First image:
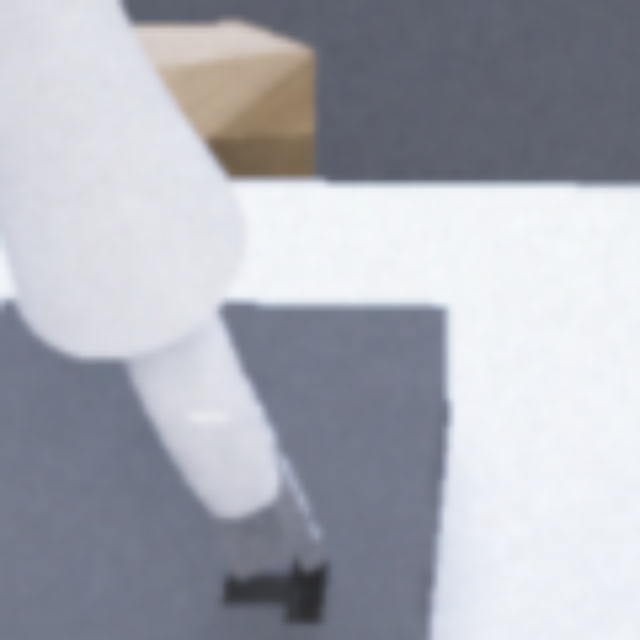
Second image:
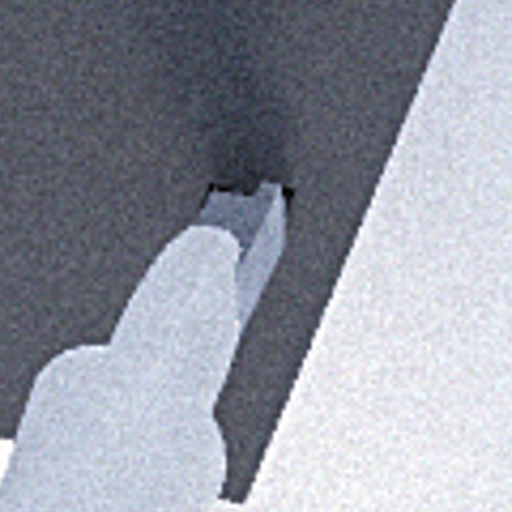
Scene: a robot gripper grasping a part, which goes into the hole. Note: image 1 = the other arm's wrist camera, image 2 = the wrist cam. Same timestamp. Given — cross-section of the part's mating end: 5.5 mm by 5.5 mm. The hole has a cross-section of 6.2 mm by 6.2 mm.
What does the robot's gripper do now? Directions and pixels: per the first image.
Tilt the part's rear end 15° right and 11° away from the camera, pivoting on its tip. Turn it 20° clockwise, as seen from its rear end. Move the part 1 mm towards the camera. Then guide it straight in.
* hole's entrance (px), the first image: (275, 589)
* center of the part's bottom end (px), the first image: (275, 550)
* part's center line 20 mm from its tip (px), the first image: (168, 332)
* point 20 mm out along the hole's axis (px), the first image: (257, 316)
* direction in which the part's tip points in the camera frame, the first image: [0.31, 0.63, 0.71]
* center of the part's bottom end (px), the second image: (248, 208)
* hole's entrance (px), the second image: (242, 212)
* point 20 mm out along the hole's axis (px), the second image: (239, 356)
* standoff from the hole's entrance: 2 mm
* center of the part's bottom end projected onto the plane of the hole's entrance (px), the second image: (249, 196)
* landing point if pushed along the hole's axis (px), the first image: (277, 574)
